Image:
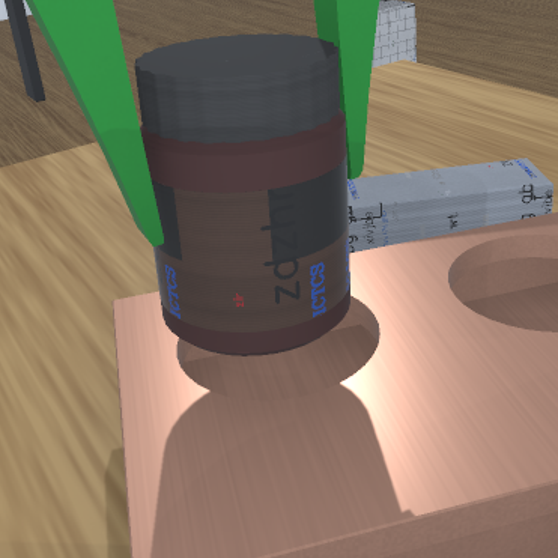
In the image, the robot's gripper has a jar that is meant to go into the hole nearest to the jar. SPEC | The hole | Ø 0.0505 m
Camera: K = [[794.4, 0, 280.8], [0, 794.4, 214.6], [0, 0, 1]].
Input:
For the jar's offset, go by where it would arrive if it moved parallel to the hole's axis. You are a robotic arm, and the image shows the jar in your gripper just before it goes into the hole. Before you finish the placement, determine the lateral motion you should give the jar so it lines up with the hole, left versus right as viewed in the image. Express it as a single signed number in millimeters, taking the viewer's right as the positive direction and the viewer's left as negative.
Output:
+4.0 mm
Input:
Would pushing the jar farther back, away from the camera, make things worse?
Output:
No
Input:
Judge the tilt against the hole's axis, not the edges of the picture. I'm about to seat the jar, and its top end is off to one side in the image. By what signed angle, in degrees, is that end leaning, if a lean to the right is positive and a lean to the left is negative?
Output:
2.3°
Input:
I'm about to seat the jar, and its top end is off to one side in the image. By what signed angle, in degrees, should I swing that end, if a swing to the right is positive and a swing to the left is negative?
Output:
-2.3°
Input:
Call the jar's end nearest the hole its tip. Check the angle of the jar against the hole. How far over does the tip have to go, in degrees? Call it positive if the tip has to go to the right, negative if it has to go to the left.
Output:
+2.3°
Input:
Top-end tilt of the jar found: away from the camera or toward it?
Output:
The top end is tilted 1.8° away from the camera.
